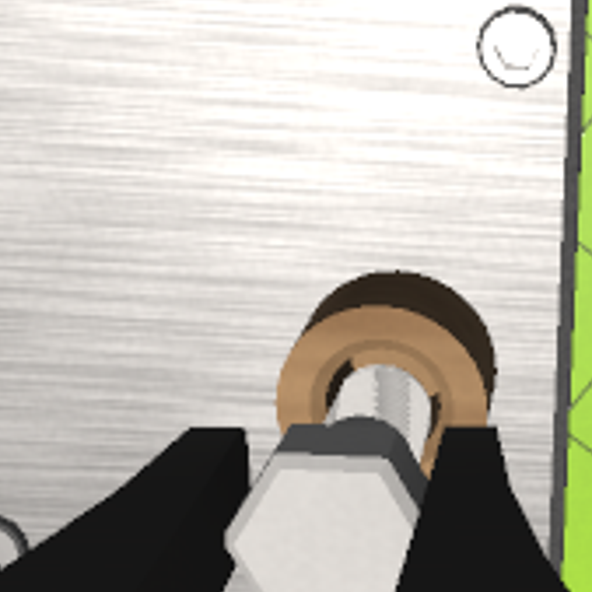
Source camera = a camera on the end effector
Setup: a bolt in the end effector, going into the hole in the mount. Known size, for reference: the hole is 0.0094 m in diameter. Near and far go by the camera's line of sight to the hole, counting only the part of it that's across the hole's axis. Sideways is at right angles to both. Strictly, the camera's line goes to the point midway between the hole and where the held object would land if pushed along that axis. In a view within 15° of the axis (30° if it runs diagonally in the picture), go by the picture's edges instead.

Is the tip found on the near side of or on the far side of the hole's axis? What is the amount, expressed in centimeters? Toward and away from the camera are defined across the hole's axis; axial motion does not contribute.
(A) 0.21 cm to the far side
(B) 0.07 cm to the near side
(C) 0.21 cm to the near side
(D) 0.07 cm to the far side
B

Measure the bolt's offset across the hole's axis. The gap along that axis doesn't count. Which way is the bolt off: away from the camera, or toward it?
toward
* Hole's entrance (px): (381,408)
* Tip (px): (384,409)
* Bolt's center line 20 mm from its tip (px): (351,495)
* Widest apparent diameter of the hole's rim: 116 px
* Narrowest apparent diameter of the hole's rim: 108 px
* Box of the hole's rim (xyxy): [324, 353, 439, 462]
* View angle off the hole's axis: 19°
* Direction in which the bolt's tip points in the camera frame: [-0.03, -0.36, 0.93]
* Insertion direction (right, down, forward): [-0.03, -0.36, 0.93]
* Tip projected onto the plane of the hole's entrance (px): (387,402)
